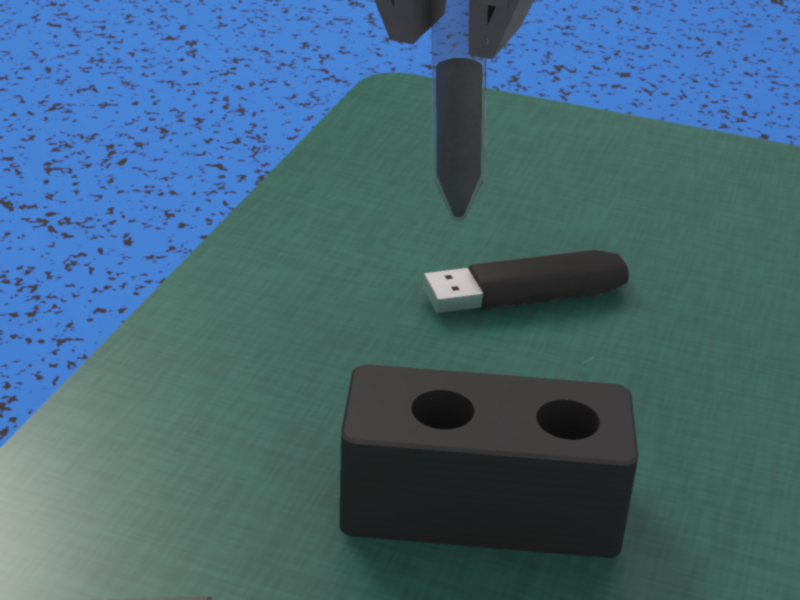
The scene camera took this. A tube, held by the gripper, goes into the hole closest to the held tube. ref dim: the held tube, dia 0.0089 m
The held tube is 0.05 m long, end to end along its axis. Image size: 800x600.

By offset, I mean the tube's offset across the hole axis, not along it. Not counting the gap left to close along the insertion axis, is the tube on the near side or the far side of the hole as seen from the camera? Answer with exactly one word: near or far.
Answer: near
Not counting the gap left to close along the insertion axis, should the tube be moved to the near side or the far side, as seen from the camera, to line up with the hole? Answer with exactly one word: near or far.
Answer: far
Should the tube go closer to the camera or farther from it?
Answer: Farther
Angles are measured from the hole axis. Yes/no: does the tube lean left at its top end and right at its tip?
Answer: yes
